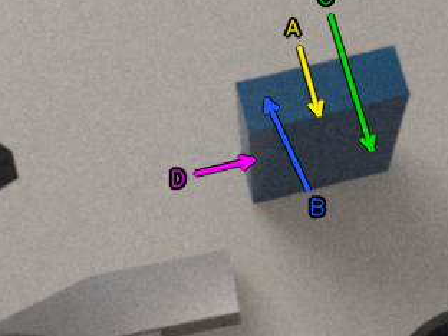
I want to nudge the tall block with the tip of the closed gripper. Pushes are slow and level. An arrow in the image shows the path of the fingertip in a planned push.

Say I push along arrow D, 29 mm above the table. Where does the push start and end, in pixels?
From (196, 173) to (252, 159)

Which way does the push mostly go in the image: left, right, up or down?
right

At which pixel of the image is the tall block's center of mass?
(318, 130)

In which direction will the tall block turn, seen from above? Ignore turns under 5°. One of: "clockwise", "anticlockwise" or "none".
none
